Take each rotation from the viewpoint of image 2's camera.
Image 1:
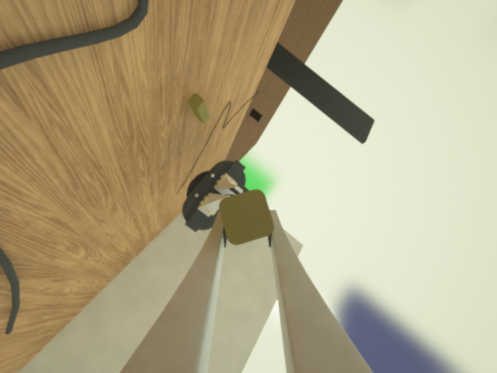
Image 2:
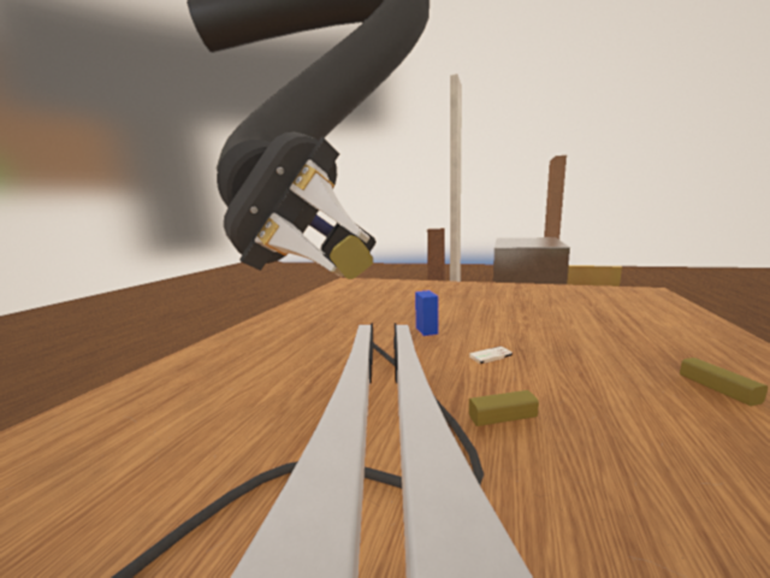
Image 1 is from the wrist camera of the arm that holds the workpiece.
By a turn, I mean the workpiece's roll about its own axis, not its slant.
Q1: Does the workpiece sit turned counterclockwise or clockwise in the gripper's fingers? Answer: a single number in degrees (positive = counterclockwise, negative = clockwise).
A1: -17
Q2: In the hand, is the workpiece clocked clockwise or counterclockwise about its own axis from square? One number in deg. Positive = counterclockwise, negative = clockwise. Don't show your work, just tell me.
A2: -17
